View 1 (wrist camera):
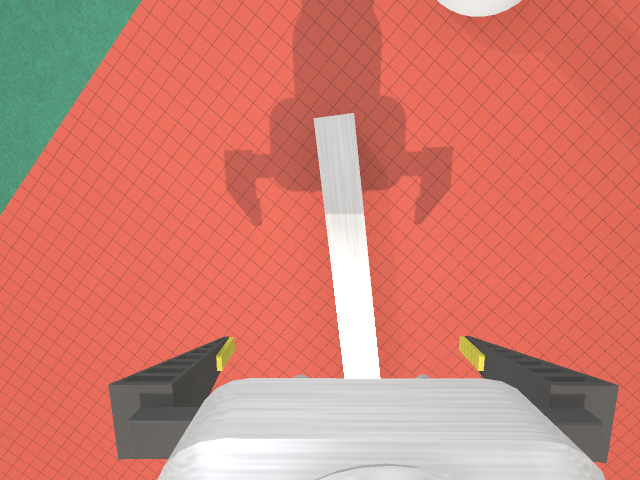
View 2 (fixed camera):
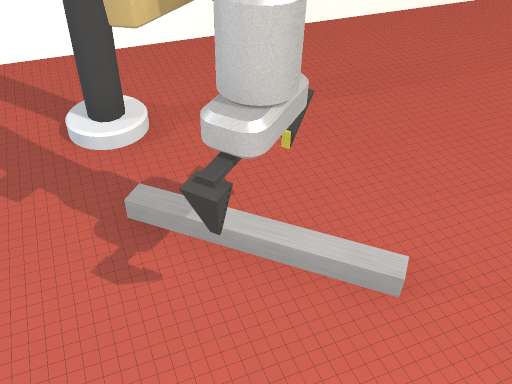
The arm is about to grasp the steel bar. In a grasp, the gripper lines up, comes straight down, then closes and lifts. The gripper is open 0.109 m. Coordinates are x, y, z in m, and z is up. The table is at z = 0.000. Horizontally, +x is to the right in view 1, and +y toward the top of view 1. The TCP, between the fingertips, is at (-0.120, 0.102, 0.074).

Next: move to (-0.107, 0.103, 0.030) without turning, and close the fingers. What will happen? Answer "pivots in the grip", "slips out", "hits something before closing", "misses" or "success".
misses

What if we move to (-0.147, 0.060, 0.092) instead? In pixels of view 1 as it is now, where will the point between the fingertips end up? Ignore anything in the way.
(287, 453)

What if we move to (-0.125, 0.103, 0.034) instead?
(332, 307)

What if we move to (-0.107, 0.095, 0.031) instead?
(360, 317)
